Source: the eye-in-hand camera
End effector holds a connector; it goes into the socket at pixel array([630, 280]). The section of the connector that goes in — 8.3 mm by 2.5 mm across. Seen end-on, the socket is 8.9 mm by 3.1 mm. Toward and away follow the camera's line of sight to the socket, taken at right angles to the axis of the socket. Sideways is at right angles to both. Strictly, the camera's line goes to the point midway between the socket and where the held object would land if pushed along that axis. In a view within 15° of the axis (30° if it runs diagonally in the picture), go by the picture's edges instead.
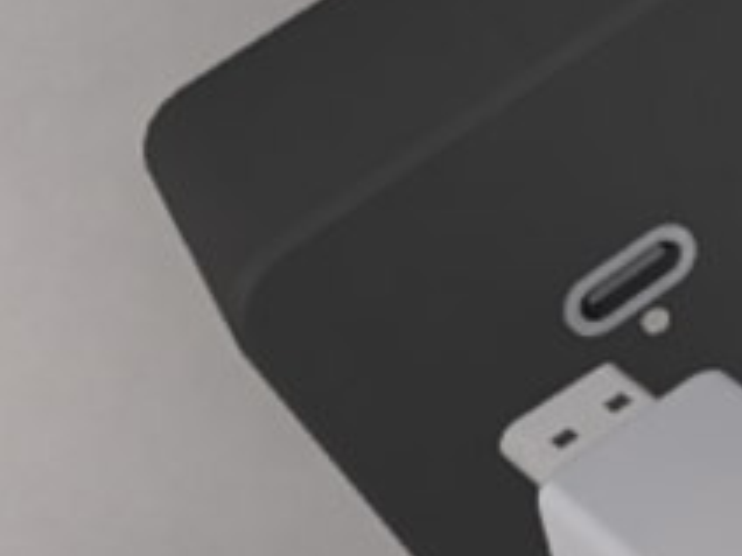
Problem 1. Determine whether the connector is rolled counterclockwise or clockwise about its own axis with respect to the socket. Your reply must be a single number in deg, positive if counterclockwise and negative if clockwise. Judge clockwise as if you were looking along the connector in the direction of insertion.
-15

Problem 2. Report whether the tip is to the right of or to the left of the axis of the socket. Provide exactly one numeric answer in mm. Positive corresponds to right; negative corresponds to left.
-8.6

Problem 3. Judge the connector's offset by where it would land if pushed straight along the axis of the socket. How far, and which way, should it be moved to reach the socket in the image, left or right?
8.6 mm right

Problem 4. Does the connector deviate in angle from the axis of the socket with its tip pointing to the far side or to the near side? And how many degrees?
Near side, 9°

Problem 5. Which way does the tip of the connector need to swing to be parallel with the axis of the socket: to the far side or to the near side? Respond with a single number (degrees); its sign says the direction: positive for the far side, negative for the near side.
+9

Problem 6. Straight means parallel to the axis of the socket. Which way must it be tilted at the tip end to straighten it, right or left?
right

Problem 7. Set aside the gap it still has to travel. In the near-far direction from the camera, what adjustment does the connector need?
Move it farther from the camera.

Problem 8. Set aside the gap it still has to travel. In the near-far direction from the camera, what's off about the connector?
It's too near the camera.

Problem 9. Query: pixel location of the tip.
(559, 407)

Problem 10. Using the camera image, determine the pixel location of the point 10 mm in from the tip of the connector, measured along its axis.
(670, 498)

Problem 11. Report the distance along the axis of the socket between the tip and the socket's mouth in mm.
26.9 mm

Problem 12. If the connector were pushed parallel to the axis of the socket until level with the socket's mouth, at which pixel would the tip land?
(406, 201)

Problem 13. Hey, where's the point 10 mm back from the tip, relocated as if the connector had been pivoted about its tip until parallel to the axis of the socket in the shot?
(633, 507)

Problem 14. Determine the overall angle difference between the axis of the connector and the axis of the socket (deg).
13°
